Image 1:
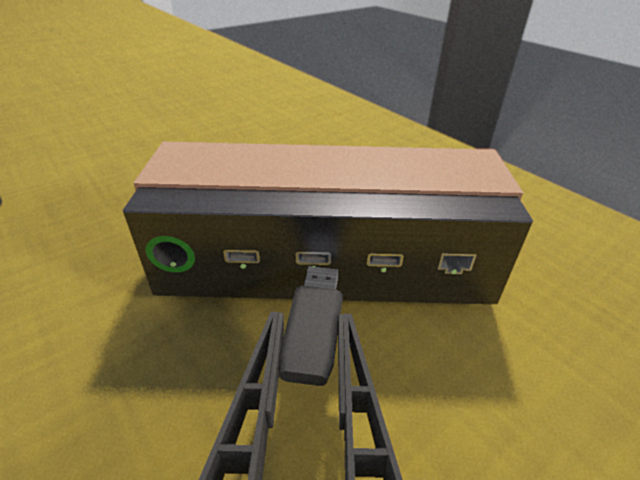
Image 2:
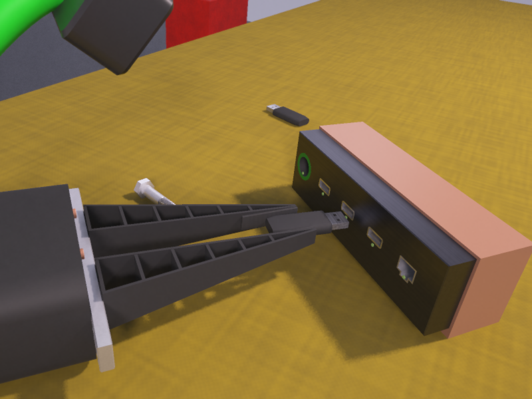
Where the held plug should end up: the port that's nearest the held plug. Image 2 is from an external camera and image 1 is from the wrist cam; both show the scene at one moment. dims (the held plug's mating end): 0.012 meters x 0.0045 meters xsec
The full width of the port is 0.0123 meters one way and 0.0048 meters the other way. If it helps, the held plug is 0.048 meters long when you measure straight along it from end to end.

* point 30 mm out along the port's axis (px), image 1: (310, 315)
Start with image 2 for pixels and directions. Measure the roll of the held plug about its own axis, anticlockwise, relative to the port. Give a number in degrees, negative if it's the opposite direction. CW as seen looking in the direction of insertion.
0
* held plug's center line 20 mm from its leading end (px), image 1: (316, 309)
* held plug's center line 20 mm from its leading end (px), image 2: (314, 223)
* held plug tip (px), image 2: (344, 219)
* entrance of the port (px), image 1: (313, 258)
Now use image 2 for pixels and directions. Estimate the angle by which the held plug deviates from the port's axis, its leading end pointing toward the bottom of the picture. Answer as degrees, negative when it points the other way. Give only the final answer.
4
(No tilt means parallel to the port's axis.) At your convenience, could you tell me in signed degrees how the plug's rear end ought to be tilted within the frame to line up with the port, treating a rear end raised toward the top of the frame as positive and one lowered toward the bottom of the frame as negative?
-4°
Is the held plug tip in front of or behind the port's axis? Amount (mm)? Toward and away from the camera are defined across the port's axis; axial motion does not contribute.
1 mm in front
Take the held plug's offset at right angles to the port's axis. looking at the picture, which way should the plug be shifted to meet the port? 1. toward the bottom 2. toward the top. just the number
2
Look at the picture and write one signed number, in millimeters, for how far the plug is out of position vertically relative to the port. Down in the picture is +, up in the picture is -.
+5 mm
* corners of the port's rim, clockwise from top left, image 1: (298, 253), (328, 254), (328, 263), (298, 262)
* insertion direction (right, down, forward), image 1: [0.02, -0.63, 0.78]
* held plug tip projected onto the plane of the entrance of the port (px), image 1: (323, 264)
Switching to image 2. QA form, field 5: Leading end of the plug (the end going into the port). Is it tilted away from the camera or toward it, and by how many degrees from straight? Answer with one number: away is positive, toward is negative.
-6°
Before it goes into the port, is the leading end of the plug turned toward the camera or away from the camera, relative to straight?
toward
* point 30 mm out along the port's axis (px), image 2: (304, 218)
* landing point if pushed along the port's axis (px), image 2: (350, 218)
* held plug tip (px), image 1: (323, 271)
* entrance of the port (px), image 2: (347, 210)
